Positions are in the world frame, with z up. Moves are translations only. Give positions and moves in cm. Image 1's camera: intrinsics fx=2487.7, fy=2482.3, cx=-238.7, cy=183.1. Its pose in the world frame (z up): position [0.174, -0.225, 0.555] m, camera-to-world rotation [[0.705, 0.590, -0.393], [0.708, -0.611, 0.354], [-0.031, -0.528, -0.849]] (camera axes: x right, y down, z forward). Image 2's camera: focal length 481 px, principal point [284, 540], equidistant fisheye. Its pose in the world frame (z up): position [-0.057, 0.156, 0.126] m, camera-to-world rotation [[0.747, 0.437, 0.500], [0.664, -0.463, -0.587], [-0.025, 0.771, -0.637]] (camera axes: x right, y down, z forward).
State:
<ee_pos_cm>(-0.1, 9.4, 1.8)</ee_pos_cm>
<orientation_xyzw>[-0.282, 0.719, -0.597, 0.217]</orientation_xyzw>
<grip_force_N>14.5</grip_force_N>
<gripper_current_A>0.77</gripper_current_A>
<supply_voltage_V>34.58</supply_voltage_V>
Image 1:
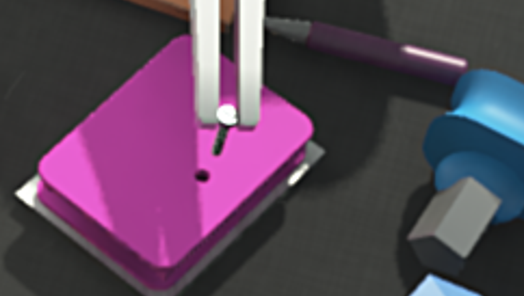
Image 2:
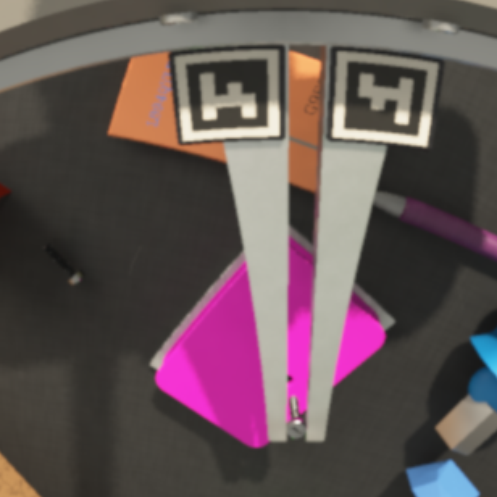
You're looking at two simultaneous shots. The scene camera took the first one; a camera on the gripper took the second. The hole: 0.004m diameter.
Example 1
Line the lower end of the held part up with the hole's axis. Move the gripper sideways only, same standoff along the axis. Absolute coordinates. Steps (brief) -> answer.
Now at (-0.1, 9.4, 1.8)
Move by (-0.1, -0.2, 0.0)
x: -0.1 - 0.1 = -0.2
y: 9.4 - 0.2 = 9.2
z: 1.8 + 0.0 = 1.8
Final answer: (-0.2, 9.2, 1.8)

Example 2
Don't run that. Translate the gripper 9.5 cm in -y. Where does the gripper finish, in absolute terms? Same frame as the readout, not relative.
(-0.1, -0.1, 1.8)
